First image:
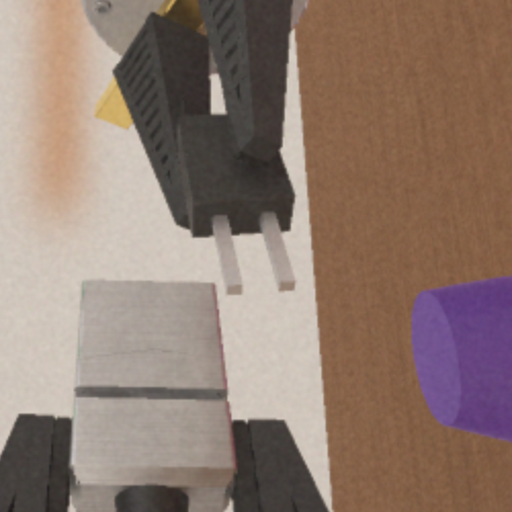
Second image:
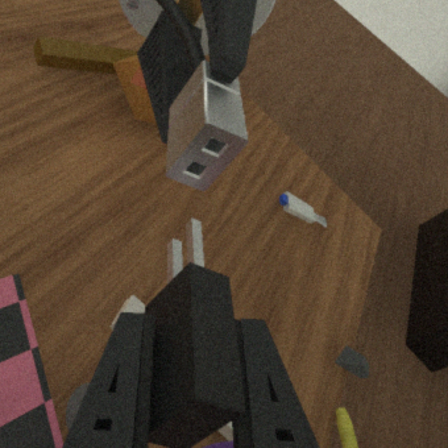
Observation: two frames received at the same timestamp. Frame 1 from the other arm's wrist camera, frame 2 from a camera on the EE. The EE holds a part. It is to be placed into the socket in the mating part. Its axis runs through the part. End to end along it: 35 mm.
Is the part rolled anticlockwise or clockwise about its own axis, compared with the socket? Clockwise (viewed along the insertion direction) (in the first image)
Clockwise

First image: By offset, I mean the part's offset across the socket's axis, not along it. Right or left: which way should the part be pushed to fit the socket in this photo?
It should be pushed to the left.

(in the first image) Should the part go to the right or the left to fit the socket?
It should go to the left.
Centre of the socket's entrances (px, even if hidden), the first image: [147, 303]
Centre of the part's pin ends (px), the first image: [261, 288]
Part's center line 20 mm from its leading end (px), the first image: [235, 187]

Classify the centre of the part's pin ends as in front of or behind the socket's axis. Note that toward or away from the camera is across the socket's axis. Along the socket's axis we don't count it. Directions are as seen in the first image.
Behind

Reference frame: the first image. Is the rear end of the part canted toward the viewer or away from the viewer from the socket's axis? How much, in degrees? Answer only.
0.0°
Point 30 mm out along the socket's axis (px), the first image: [143, 149]
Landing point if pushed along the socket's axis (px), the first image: [267, 324]

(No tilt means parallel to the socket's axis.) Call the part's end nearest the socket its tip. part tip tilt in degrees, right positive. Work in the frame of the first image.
3.8

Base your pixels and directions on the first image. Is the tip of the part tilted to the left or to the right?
The tip is tilted to the right.

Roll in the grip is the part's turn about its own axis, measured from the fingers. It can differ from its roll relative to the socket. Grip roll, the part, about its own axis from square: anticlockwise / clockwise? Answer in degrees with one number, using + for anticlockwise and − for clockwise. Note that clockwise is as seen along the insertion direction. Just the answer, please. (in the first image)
-29.4
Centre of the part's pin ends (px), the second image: [183, 233]
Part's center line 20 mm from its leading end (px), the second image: [186, 326]
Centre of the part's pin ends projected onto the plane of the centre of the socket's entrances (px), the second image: [184, 210]
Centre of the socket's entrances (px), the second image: [205, 159]

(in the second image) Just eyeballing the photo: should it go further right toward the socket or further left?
It should go further right.

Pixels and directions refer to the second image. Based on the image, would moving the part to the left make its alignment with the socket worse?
Yes

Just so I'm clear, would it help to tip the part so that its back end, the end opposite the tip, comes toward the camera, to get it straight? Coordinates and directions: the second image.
No
